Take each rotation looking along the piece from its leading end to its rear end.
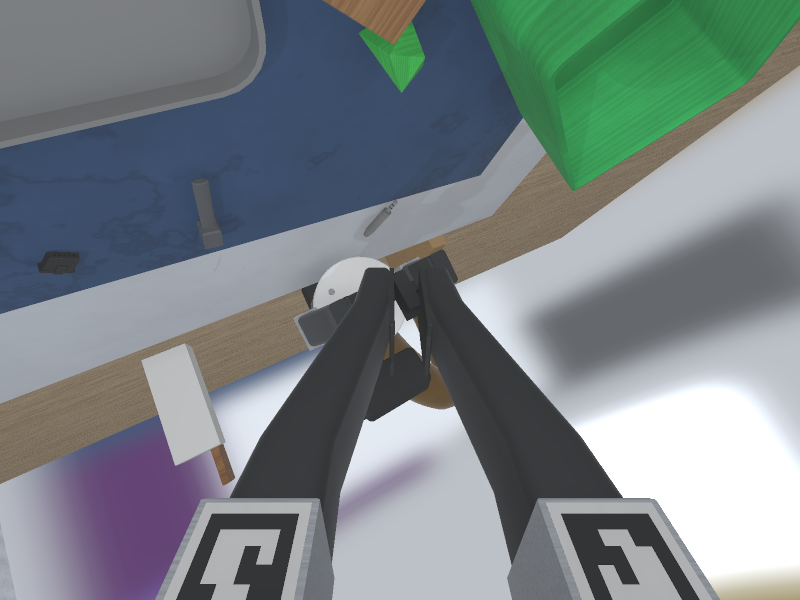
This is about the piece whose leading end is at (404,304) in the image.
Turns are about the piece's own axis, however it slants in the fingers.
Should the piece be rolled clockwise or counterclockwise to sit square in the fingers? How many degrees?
Counterclockwise, 26°
